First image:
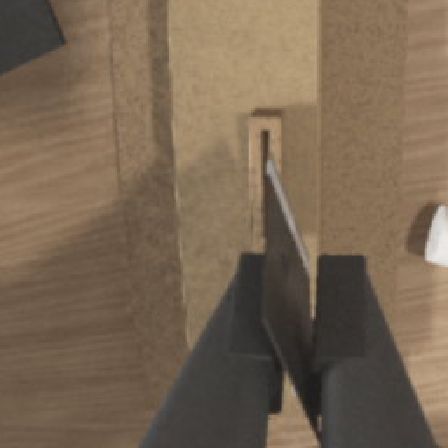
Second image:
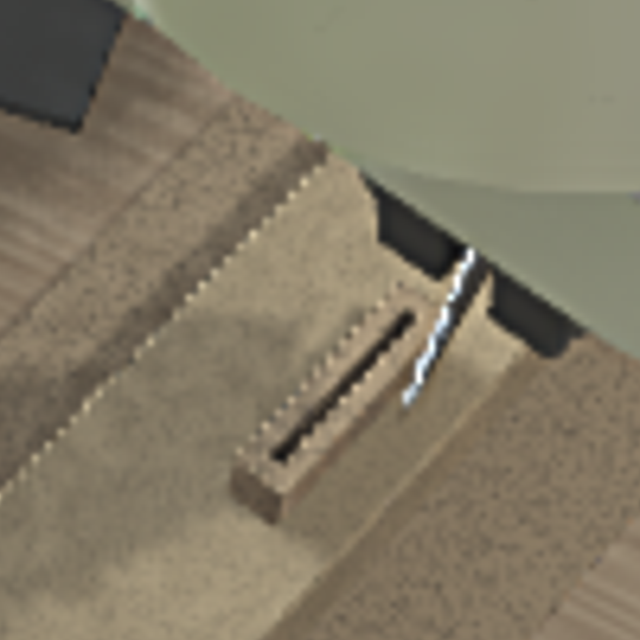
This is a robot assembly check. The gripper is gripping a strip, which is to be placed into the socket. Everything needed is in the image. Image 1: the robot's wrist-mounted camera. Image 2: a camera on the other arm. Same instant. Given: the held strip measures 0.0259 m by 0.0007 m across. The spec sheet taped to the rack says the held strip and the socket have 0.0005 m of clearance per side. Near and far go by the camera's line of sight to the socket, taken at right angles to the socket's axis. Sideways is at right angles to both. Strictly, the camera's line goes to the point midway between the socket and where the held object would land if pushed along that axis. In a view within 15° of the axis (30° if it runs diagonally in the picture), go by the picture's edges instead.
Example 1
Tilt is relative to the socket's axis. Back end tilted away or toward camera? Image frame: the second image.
toward
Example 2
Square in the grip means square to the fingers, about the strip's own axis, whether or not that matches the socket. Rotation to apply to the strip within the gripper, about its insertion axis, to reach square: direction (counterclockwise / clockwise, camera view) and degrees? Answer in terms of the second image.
clockwise, 17.0°
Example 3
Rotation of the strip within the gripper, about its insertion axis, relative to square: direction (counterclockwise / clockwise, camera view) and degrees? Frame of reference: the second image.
counterclockwise, 17.0°
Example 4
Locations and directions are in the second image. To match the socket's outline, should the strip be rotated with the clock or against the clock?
with
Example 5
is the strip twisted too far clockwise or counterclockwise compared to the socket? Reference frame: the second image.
counterclockwise
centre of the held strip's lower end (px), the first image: x=289, y=206
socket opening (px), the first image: x=266, y=185
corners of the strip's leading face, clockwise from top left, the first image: x=268, y=154, x=271, y=153, x=308, y=254, x=305, y=255
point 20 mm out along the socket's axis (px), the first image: x=255, y=216
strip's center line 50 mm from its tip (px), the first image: x=292, y=356
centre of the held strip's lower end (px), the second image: x=442, y=319
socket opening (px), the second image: x=345, y=385
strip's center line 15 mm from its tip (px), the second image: x=475, y=262
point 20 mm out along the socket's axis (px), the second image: x=379, y=295
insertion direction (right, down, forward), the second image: [0.01, 0.38, 0.93]
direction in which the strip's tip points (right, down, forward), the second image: [0.02, 0.24, 0.97]
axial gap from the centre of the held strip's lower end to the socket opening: 19.7 mm
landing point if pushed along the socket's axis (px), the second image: x=404, y=406
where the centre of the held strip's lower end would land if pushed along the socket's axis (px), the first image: x=295, y=176
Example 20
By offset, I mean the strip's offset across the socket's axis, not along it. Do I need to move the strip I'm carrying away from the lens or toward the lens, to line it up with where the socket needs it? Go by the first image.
I need to move it away from the lens.
